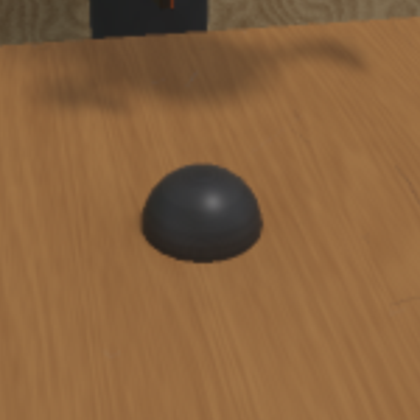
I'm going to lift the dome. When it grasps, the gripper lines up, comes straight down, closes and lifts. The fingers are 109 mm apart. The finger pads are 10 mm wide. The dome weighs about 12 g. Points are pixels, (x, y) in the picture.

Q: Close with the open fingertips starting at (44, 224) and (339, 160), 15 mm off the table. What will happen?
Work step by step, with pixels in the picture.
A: Way in: clear.
The fingers overlap it by 7 mm from their tips.
They meet a corner or a slope.
That's too steep for friction to hold.
Answer: It slips out of the fingers as they lift.
